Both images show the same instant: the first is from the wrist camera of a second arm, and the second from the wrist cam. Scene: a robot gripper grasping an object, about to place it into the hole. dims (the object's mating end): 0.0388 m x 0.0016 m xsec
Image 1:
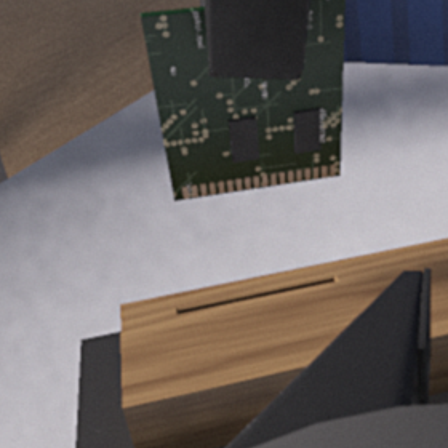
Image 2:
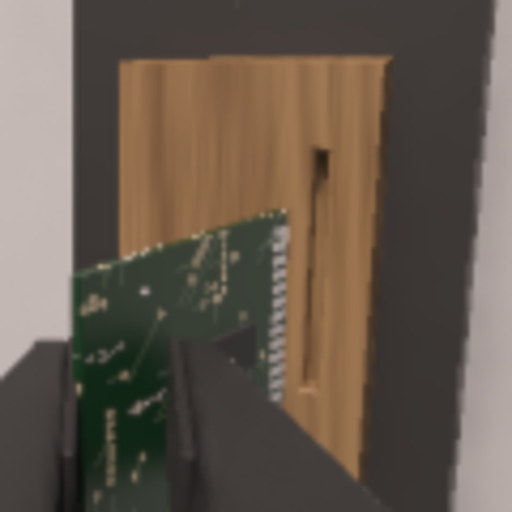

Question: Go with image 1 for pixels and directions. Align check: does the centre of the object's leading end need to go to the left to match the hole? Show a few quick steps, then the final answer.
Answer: Leading end at (258, 186), hole at (258, 294)
Gap along the axis ≈ 28.9 mm
Pushed straight in, it lands at (275, 291)
Its miss has a component of 17.7 px to the right
Scale that way ≈ 4.04 px/mm
Offset = 17.7 / 4.04 = 4.4 mm
Final answer: yes
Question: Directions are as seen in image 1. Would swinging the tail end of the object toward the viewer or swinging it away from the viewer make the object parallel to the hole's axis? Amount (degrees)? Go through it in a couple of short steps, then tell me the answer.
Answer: If it were straight, the object would be seen about 66° from end-on
It's seen about 47° from end-on
Its tail end leans 66 - 47 = 19° toward the viewer, so its leading end points away from the viewer
Final answer: away, 19°
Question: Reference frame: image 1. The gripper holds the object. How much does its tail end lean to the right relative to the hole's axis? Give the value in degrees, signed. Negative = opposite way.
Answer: 3
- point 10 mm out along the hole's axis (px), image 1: (252, 259)
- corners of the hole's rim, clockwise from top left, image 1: (178, 308), (334, 276), (336, 280), (178, 313)
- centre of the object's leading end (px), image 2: (280, 342)
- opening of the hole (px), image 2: (314, 273)
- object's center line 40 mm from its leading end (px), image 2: (114, 422)
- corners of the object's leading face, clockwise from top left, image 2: (278, 208), (289, 209), (281, 469), (271, 467)
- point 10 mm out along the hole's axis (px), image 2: (305, 286)
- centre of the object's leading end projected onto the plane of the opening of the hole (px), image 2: (311, 299)
